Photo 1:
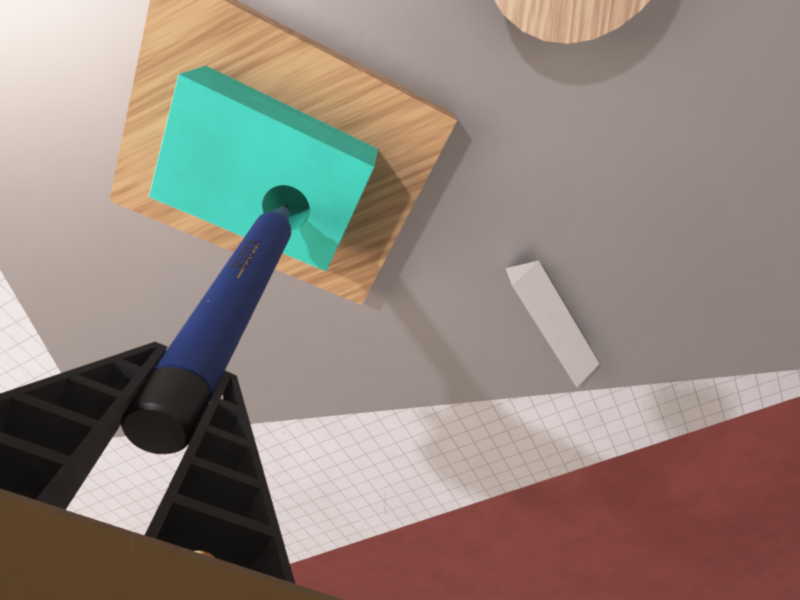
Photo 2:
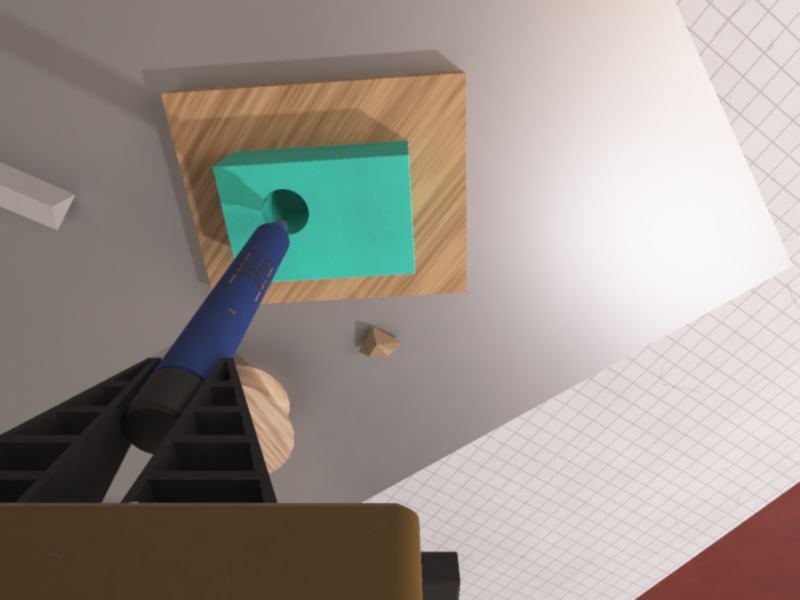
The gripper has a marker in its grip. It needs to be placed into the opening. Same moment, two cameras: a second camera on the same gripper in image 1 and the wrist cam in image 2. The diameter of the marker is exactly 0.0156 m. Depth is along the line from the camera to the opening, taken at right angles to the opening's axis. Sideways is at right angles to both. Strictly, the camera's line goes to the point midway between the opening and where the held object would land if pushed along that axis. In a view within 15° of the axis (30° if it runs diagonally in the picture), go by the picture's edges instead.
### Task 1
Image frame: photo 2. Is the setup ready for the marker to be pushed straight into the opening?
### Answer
Yes. It's lined up and straight, so push it straight in.
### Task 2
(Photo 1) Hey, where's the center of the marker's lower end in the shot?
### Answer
(286, 205)
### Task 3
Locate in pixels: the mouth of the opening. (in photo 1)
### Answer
(286, 208)
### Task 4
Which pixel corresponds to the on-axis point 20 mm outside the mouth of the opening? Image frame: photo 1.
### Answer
(276, 224)
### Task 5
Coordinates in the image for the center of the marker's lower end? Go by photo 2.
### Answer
(284, 218)
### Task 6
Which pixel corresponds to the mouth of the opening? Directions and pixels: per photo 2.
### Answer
(285, 212)
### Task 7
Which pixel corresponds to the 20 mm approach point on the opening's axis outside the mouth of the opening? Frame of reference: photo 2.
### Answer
(276, 226)
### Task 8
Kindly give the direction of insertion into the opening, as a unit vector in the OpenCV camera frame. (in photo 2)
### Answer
[0.00, -0.46, 0.89]
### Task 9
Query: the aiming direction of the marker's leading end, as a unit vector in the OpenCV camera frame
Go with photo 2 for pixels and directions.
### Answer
[0.00, -0.46, 0.89]
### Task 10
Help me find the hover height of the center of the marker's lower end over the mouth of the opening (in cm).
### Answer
0.2 cm
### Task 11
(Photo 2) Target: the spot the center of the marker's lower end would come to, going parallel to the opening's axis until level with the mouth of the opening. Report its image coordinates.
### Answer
(285, 216)
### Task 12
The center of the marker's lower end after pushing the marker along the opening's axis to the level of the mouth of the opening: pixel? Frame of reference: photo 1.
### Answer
(287, 204)
